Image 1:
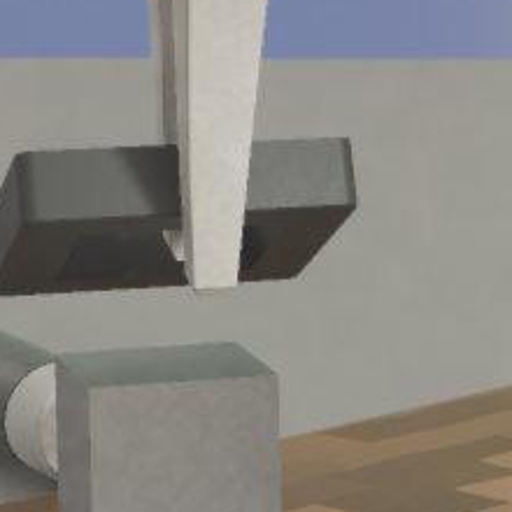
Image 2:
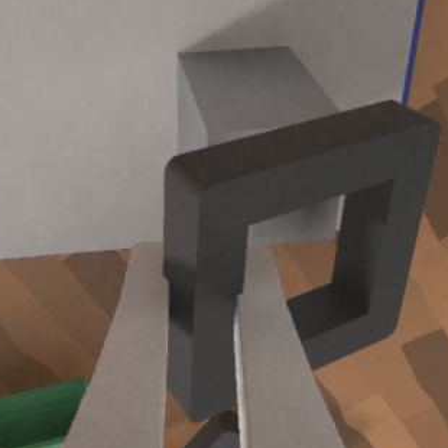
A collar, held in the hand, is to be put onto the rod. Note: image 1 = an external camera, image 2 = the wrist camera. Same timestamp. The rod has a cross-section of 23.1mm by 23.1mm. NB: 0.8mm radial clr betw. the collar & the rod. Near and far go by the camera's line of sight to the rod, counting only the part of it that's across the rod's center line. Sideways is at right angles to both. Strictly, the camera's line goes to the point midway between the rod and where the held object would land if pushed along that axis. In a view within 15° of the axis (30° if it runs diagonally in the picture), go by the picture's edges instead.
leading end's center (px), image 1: (168, 253)
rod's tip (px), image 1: (164, 364)
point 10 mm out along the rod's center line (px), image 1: (162, 284)
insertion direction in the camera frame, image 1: [-0.01, 0.99, 0.15]
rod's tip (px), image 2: (274, 188)
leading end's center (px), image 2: (277, 242)
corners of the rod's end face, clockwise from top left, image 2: (207, 133), (349, 122), (334, 238), (205, 249)
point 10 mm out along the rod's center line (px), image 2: (291, 222)
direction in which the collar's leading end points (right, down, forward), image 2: [-0.47, -0.42, 0.78]
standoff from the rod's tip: 14 mm
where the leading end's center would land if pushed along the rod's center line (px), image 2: (254, 190)
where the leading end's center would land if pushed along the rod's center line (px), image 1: (171, 368)
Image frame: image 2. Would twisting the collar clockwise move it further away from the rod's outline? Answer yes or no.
Yes
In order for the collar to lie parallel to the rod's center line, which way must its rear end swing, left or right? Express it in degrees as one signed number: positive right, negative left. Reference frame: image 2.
-20
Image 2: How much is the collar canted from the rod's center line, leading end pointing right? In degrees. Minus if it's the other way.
-20
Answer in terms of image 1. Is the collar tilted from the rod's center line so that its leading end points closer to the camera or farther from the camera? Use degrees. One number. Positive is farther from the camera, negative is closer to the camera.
-22
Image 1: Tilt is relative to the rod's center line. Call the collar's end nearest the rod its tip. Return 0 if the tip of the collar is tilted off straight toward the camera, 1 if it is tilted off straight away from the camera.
0
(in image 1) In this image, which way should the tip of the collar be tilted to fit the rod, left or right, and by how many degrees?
Left, 4 degrees
